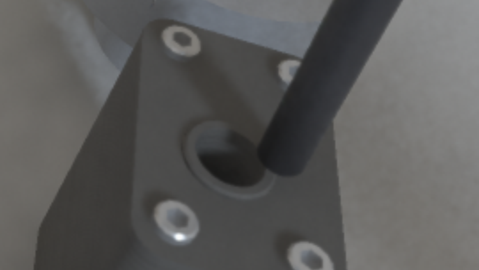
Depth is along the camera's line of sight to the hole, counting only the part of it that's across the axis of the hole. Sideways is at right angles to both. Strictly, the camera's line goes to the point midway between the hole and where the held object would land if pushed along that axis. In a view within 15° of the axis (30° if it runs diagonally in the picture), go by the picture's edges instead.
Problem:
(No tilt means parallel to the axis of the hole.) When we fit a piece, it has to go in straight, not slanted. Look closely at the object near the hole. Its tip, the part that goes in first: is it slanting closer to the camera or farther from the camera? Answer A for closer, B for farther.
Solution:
B
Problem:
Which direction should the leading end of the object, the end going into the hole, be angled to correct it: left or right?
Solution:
left
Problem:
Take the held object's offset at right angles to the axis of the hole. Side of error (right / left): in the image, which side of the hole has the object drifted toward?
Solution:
Right
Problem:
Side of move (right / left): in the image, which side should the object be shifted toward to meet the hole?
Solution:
Left
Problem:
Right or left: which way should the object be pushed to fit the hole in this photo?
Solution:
It should be pushed to the left.
